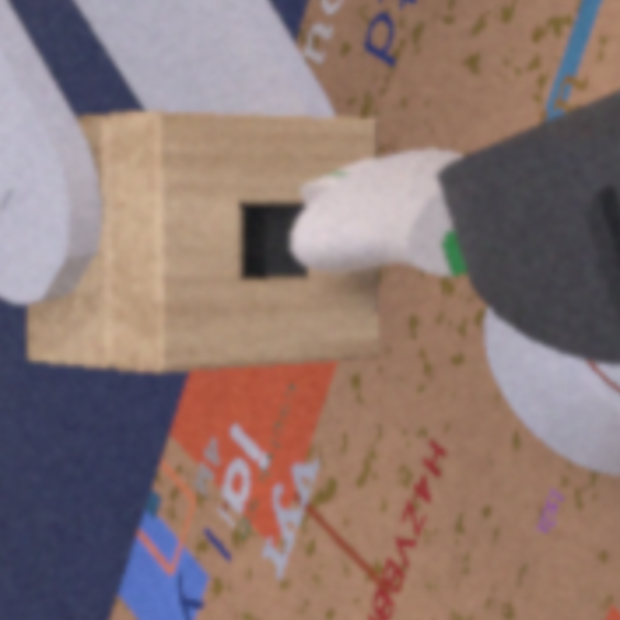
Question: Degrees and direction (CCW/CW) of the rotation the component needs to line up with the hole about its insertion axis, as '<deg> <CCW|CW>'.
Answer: 20 CW
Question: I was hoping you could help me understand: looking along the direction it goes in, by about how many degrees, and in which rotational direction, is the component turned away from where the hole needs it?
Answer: 20° counterclockwise
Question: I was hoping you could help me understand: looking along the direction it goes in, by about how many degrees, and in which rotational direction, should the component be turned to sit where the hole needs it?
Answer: 20° clockwise
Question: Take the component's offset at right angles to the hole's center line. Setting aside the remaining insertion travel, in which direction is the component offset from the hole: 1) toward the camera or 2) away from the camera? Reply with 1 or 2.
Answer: 2
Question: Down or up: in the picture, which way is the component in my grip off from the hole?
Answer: up
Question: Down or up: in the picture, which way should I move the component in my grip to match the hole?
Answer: down
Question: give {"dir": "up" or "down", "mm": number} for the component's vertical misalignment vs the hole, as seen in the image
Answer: {"dir": "up", "mm": 2}
